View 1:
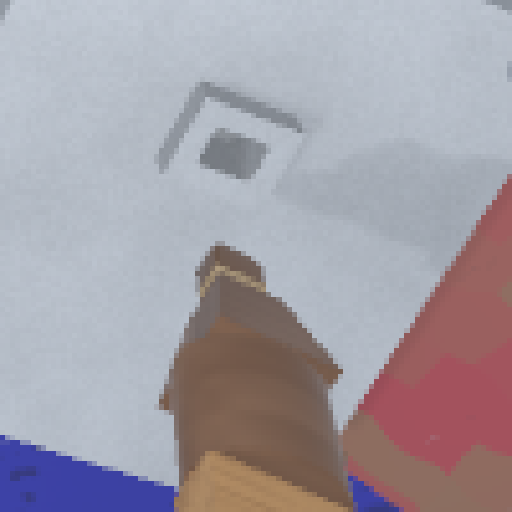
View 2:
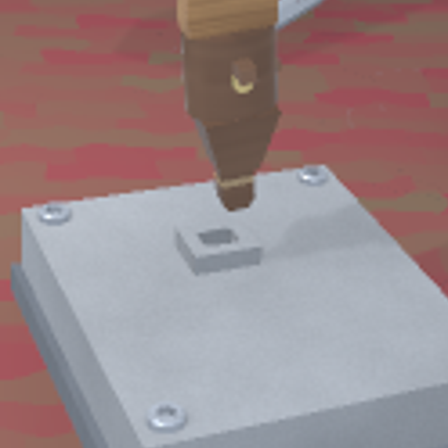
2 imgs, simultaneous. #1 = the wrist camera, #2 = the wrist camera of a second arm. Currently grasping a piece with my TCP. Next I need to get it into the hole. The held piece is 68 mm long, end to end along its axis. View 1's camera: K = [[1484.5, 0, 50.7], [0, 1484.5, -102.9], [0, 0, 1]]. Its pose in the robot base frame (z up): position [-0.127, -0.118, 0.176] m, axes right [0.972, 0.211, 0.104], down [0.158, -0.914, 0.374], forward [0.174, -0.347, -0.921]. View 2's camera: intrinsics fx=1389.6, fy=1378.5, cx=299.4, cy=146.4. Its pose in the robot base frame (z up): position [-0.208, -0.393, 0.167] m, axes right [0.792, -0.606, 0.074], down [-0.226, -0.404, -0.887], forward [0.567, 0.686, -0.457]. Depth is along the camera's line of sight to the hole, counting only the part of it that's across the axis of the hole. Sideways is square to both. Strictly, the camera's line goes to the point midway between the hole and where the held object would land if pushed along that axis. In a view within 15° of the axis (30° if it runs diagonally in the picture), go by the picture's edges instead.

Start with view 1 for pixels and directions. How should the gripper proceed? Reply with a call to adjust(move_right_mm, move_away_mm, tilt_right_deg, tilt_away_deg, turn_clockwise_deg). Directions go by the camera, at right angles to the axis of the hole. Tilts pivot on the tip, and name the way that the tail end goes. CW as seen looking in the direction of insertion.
adjust(5.0, -5.2, 6, 3, -2)
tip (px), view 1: (226, 258)
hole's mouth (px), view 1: (233, 155)
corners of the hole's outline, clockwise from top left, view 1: (217, 127), (271, 147), (249, 183), (196, 163)
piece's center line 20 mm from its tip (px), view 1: (246, 373)
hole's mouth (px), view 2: (218, 236)
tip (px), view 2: (236, 205)
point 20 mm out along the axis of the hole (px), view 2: (223, 147)
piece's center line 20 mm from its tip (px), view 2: (232, 114)
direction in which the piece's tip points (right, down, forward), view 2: [0.01, 0.85, 0.52]
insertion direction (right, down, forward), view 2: [-0.07, 0.89, 0.46]
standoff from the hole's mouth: 11.0 mm
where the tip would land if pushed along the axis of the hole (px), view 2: (233, 255)
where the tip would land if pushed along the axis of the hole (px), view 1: (207, 204)
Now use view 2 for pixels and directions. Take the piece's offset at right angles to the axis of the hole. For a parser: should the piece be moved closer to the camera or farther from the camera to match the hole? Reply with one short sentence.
It should be moved farther from the camera.
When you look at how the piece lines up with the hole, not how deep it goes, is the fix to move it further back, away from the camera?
Yes
